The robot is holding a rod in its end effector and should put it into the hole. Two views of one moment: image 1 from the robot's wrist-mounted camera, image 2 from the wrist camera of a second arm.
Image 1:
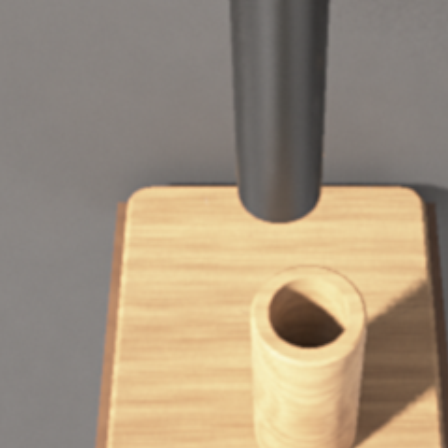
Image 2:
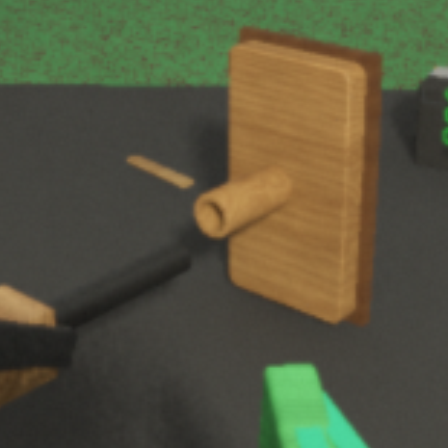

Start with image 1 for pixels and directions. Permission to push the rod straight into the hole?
No. Move the rod 0.004 m to the right and 0.006 m toward the viewer. Then guide it straight in.

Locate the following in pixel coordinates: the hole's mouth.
(308, 312)

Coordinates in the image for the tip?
(279, 189)

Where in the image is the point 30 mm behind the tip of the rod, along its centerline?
(279, 14)

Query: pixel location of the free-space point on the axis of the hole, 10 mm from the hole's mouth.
(310, 270)

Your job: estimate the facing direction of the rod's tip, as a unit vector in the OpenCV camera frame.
[0.00, 0.62, 0.79]

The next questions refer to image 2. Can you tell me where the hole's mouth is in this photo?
(211, 216)

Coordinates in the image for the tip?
(179, 256)

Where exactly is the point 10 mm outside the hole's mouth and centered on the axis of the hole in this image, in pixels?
(189, 226)

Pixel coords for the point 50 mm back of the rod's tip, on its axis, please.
(55, 318)

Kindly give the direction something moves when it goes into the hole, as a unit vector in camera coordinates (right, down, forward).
[0.73, -0.30, 0.61]

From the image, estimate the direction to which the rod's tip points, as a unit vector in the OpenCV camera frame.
[0.73, -0.30, 0.61]

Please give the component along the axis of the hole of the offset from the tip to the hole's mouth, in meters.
0.019 m

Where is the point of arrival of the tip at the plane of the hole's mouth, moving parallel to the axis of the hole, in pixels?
(220, 236)

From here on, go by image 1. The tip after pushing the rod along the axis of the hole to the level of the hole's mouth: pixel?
(279, 275)

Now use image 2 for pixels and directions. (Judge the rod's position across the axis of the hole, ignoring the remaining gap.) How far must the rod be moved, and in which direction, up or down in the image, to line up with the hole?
7 mm up
